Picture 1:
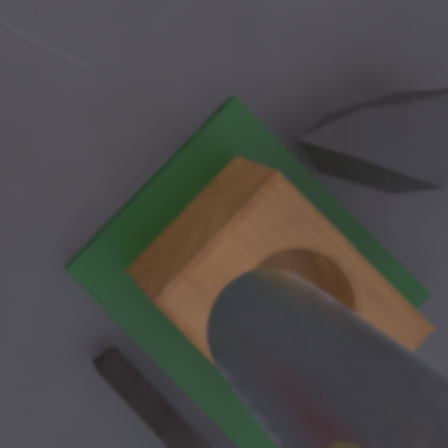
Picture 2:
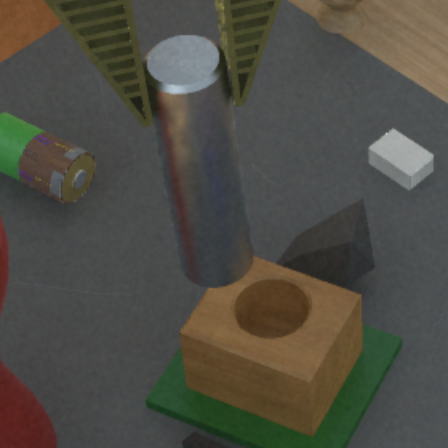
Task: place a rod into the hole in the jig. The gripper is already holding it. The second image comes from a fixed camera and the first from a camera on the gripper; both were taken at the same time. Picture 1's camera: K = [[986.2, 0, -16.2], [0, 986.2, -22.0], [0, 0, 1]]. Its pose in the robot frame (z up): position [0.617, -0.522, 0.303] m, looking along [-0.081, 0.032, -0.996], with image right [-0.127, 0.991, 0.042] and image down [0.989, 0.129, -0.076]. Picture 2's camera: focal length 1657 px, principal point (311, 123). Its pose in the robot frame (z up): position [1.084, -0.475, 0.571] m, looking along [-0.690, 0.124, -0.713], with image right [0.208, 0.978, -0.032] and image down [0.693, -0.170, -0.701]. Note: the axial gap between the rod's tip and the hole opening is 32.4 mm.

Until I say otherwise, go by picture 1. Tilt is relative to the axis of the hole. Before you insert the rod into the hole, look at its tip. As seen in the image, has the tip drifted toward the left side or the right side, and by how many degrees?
The right side, 2 degrees
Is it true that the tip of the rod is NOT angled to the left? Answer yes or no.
yes
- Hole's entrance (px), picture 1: (300, 308)
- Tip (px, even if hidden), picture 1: (267, 330)
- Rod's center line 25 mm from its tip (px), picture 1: (304, 364)
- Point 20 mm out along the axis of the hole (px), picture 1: (330, 329)
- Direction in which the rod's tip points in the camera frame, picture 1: [-0.01, 0.08, 1.00]
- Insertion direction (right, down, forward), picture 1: [-0.04, 0.08, 1.00]
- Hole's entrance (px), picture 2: (271, 306)
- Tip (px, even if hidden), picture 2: (217, 261)
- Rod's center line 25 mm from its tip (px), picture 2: (210, 219)
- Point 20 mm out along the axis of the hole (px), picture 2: (269, 274)
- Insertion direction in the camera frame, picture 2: [0.03, 0.70, 0.71]
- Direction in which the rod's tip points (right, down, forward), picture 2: [0.07, 0.69, 0.72]
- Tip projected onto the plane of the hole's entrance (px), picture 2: (223, 313)
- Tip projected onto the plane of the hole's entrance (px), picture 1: (226, 295)
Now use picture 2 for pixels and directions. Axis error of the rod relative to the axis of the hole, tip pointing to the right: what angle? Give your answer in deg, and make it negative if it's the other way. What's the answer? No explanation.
2
